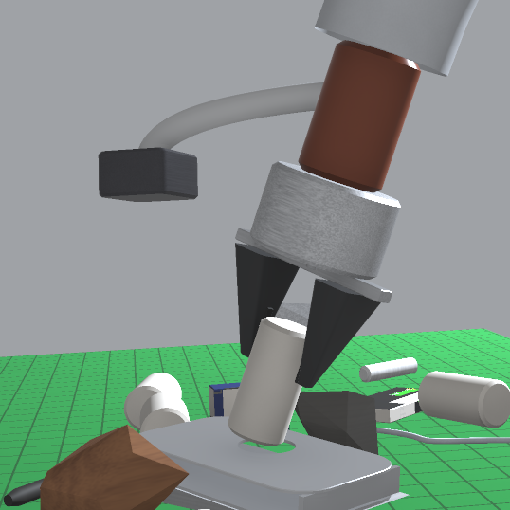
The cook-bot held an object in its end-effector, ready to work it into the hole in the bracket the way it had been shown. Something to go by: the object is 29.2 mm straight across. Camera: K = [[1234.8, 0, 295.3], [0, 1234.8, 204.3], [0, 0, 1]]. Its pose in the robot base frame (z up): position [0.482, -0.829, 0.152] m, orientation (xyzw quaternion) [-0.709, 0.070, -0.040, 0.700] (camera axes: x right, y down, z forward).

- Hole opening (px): (266, 445)
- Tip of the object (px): (254, 435)
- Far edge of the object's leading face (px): (254, 428)
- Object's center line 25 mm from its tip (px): (270, 388)
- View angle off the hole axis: 74°
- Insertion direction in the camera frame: [-0.03, 1.00, 0.08]
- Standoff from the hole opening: 7.5 mm
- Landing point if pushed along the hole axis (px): (253, 450)
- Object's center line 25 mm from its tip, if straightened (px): (255, 385)

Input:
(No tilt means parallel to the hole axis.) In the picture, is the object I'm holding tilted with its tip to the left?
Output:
Yes

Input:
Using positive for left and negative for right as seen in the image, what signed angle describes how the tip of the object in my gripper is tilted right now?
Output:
16°

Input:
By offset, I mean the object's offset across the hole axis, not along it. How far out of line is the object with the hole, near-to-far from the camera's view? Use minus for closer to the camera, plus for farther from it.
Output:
-9.8 mm

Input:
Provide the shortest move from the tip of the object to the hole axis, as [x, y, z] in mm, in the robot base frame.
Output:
[7.4, 8.8, 0.2]

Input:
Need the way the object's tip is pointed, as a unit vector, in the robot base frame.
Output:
[-0.34, 0.12, -0.93]

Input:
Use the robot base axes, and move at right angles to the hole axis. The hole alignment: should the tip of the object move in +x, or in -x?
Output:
+x

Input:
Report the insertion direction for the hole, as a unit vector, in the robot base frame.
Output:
[-0.06, 0.08, -0.99]
